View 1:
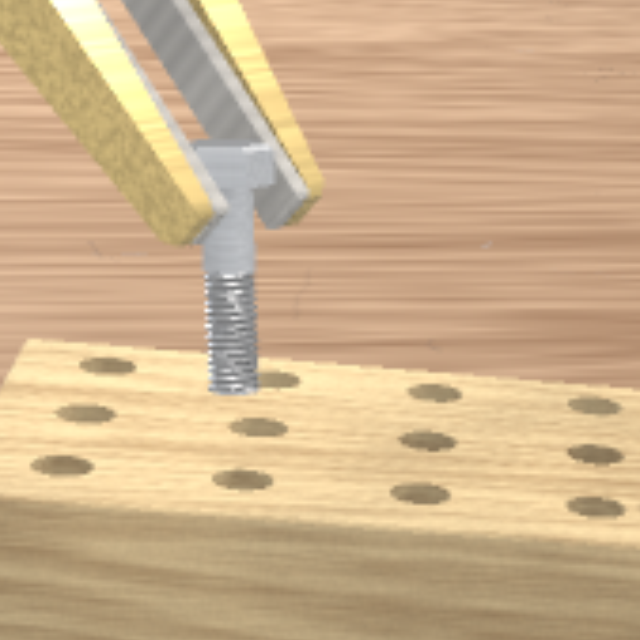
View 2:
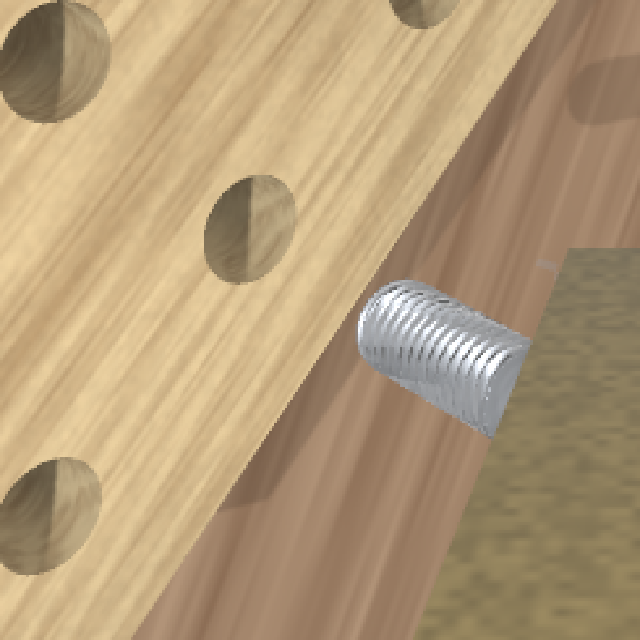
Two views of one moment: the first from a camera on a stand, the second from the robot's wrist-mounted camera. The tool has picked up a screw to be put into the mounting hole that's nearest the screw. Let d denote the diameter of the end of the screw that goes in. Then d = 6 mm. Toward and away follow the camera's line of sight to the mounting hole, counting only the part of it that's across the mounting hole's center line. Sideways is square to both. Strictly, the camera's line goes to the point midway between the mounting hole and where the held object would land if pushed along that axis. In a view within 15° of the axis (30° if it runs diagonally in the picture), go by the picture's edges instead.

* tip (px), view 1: [234, 391]
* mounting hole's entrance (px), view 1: [242, 479]
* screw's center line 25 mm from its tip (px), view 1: [225, 170]
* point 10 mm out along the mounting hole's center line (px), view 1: [244, 398]
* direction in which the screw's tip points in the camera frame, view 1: [-0.03, 0.95, 0.32]
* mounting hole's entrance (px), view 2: [250, 229]
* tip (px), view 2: [395, 323]
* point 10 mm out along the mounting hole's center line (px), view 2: [350, 273]
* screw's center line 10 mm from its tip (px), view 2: [488, 375]
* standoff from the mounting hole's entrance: 1.2 cm
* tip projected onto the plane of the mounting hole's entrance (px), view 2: [275, 268]
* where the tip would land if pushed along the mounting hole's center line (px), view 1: [232, 489]
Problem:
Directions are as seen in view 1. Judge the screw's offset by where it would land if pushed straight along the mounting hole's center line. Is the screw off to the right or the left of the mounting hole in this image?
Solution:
The left
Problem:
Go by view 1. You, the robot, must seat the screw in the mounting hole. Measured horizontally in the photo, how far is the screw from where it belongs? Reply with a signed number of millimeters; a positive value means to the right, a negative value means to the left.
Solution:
-1 mm
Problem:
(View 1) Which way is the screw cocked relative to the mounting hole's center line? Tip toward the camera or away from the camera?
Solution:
toward
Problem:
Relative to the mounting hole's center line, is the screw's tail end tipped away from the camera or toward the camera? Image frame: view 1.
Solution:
away
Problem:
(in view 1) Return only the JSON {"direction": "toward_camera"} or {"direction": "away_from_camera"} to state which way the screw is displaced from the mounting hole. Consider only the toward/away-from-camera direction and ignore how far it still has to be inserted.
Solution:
{"direction": "toward_camera"}
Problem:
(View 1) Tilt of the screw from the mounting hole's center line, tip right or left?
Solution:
right
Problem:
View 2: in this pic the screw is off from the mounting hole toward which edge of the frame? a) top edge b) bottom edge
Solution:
b
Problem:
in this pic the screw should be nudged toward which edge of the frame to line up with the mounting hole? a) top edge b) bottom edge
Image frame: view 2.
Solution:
a
